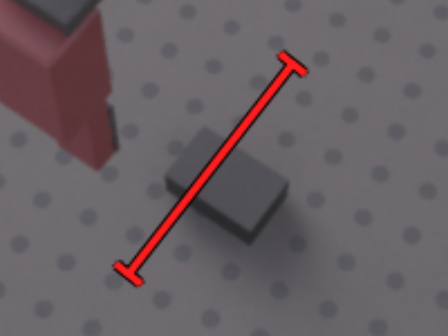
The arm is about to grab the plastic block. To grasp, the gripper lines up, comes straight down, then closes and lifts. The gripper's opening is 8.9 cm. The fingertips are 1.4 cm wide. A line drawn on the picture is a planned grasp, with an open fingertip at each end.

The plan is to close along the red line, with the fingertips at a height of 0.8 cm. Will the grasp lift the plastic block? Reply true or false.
true
